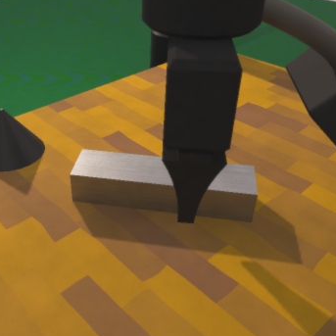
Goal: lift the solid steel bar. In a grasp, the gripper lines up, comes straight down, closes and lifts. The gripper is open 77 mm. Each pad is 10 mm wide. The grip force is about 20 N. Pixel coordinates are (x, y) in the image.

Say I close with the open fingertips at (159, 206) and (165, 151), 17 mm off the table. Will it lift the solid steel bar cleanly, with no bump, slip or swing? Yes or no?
Yes
